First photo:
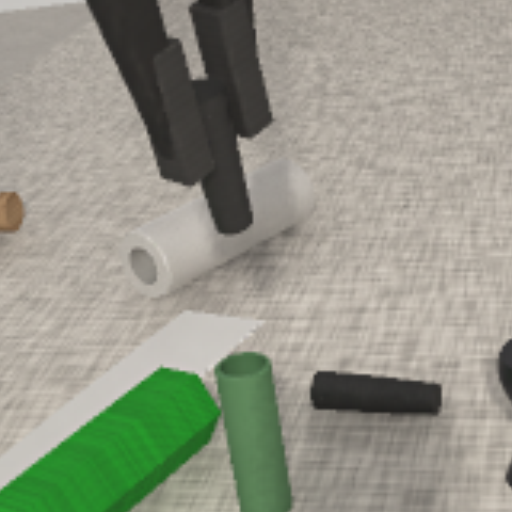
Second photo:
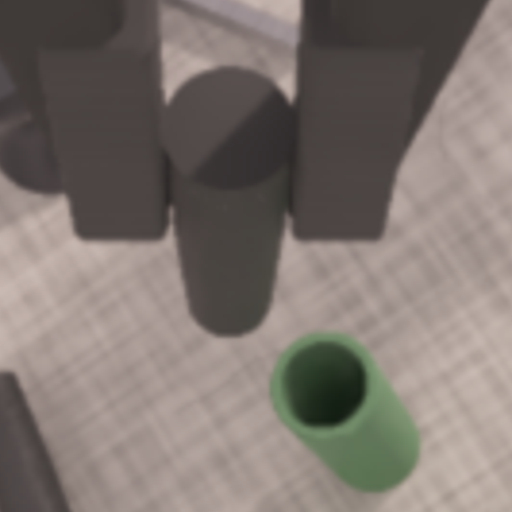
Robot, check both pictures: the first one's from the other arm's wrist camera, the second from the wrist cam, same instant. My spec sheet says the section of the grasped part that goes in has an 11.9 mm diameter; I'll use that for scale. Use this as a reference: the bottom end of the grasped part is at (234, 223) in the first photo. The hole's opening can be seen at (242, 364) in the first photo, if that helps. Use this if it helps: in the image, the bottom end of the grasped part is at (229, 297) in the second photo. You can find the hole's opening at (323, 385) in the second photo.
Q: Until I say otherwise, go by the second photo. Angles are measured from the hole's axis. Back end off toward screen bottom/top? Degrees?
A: Toward screen top, 7°
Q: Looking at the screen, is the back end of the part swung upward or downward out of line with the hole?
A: upward
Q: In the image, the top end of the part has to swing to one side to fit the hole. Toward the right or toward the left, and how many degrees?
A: Toward the left, 14°
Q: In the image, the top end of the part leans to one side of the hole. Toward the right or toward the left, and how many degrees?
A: Toward the right, 14°
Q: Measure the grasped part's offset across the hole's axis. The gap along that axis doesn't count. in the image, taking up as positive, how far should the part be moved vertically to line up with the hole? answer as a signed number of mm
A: -1.5 mm
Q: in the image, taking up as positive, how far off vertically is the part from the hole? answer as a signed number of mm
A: +1.5 mm
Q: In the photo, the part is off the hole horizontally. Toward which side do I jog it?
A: The right side
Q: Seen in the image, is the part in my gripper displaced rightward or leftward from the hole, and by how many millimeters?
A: Leftward, 3.8 mm
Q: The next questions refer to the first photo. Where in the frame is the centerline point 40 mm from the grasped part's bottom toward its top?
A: (198, 92)
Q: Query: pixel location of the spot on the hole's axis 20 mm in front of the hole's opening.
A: (231, 298)
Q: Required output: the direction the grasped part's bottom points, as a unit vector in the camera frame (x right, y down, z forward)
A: [0.13, 0.68, 0.72]
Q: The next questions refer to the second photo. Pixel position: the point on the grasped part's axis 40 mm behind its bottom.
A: (229, 129)
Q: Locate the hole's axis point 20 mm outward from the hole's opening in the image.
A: (295, 350)
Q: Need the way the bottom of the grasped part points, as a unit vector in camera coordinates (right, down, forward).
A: [0.00, 0.26, 0.96]
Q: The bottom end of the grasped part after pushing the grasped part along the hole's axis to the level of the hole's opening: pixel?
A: (297, 375)
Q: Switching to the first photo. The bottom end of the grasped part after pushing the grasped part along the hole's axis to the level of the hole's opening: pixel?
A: (255, 360)
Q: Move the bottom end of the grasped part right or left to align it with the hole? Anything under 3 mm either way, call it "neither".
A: Left
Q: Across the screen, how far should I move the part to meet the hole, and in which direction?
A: 3.8 mm to the left
